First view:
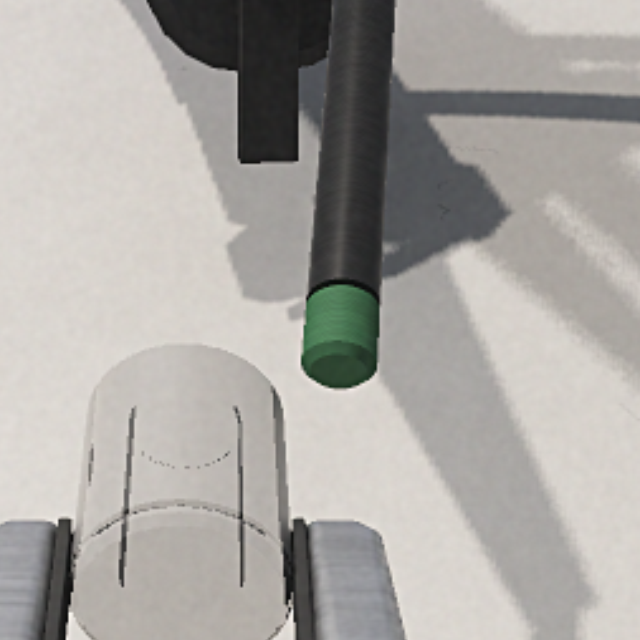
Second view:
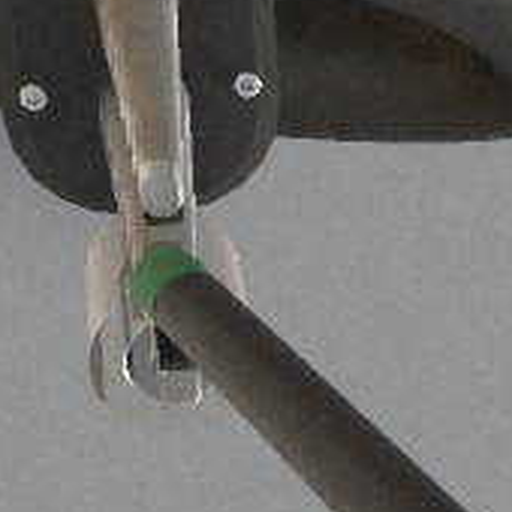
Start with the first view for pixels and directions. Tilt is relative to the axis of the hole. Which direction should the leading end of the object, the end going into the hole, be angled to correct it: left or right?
right

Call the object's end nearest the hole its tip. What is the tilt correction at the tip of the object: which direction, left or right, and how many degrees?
Right, 7°

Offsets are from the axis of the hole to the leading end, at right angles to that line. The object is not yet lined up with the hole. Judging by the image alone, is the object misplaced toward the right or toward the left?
Toward the right

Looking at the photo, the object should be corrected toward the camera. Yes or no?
Yes

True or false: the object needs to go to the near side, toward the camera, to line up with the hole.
True

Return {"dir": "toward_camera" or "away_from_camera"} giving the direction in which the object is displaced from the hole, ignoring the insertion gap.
{"dir": "away_from_camera"}

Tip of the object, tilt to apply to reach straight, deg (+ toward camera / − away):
15°

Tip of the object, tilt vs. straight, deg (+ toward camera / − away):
-15°

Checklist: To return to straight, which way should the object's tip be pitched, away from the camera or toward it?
The tip should be pitched 15° toward the camera.
